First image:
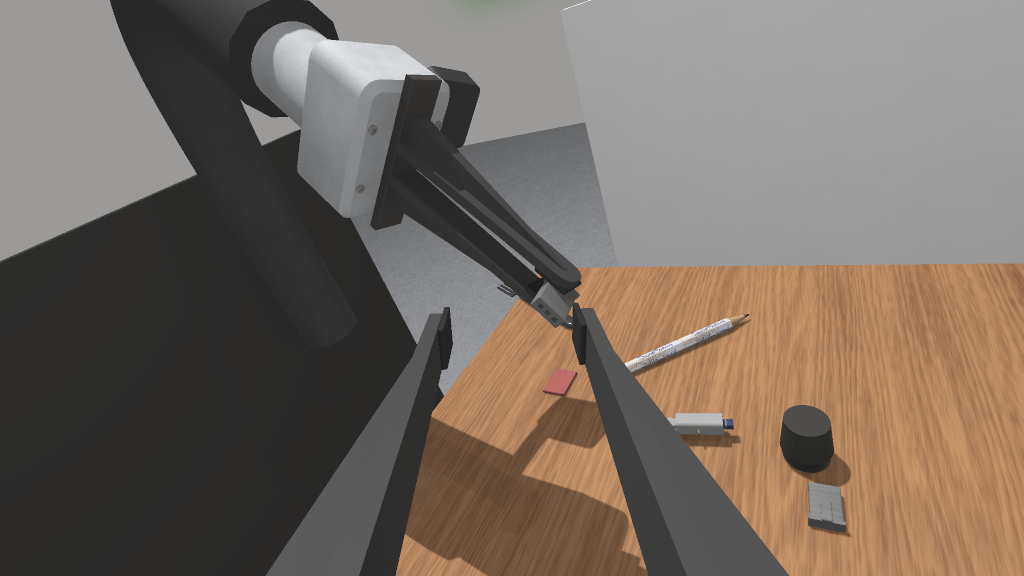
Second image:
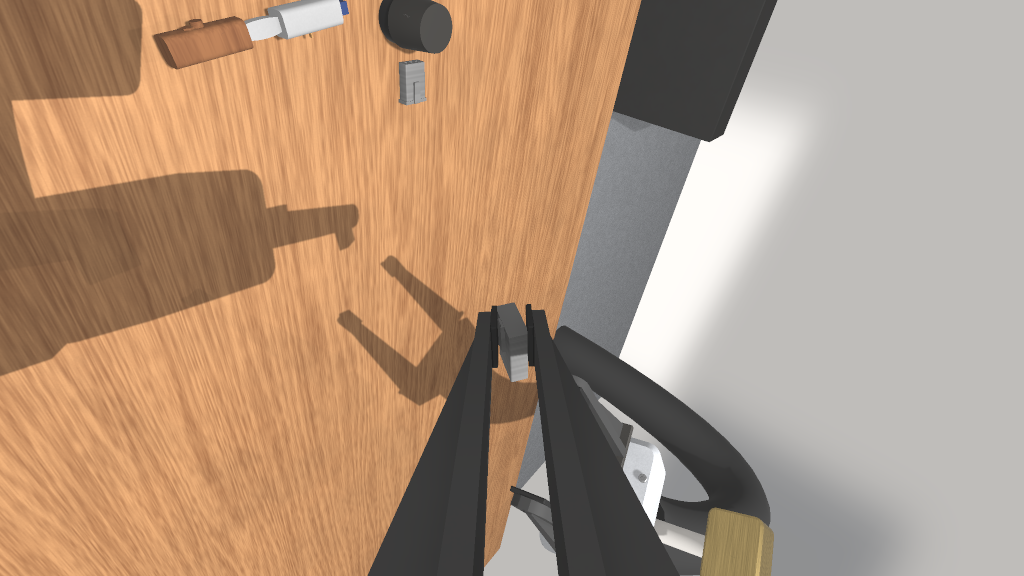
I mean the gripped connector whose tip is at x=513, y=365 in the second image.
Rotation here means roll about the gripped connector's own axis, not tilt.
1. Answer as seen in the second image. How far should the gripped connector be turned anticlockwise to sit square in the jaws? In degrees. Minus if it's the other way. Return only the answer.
-15.8
